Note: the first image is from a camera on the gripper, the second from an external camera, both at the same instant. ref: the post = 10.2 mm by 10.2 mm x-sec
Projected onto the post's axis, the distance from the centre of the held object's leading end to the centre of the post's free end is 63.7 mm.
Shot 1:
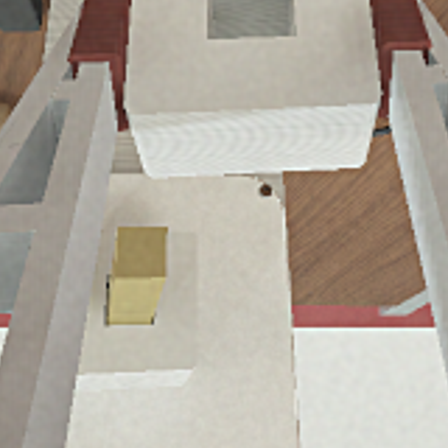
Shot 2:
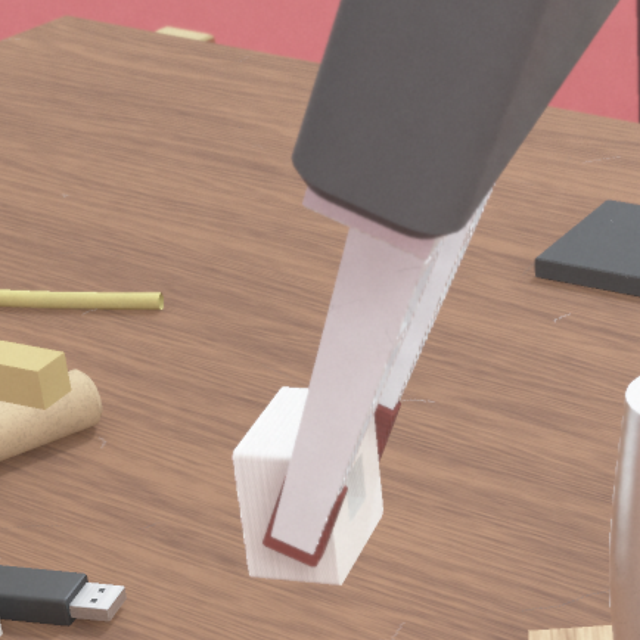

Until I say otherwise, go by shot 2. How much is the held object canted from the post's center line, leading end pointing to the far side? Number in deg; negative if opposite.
-9

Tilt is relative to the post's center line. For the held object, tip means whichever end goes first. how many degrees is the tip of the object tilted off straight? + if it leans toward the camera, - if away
+9°

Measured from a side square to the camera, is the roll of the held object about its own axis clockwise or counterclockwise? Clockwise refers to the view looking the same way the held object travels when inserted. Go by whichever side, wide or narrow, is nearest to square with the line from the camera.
counterclockwise

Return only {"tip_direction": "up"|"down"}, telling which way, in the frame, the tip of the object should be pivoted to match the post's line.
{"tip_direction": "up"}

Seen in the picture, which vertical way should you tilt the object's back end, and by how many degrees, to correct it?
Down, 6°

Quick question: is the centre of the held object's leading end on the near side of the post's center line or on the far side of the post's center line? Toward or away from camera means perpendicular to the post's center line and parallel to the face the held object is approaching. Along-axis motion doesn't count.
near side

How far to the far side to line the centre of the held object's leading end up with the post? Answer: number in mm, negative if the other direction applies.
6

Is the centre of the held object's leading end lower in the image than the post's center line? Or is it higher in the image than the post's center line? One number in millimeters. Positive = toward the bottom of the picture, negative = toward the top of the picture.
13

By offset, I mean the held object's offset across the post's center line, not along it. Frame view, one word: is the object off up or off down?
down
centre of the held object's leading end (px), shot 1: (253, 73)
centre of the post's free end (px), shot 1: (141, 252)
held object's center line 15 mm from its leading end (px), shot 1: (251, 22)
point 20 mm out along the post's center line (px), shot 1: (149, 218)
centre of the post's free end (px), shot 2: (54, 381)
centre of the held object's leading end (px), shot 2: (266, 480)
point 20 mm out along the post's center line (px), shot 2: (126, 394)
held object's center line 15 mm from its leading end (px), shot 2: (331, 486)
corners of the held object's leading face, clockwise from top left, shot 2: (283, 384), (297, 505), (248, 579), (231, 453)
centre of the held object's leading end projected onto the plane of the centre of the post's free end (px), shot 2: (28, 432)
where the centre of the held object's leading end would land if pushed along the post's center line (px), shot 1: (200, 216)

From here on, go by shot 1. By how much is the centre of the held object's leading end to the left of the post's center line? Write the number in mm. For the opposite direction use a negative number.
-10

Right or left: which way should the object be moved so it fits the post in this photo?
left

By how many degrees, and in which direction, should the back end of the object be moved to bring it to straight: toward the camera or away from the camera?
3°, away from the camera

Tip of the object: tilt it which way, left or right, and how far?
10° to the left

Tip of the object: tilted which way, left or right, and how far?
10° to the right
